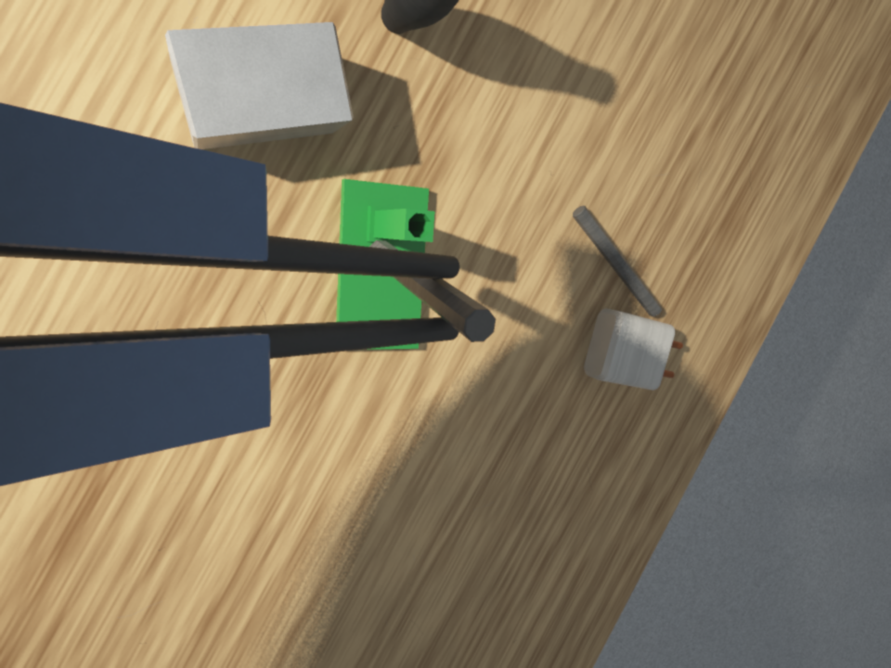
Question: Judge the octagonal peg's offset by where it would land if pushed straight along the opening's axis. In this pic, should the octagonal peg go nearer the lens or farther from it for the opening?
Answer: Farther

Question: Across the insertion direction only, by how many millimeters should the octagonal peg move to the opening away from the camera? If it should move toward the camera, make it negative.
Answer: +17.0 mm

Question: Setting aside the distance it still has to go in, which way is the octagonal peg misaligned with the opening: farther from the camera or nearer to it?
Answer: Nearer

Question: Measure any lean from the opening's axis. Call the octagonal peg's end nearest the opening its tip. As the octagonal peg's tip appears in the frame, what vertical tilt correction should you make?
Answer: Tip tilted down

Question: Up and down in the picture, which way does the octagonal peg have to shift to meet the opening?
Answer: Up

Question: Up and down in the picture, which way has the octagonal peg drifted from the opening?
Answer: Down

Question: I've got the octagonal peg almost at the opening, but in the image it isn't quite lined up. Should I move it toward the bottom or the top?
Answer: top
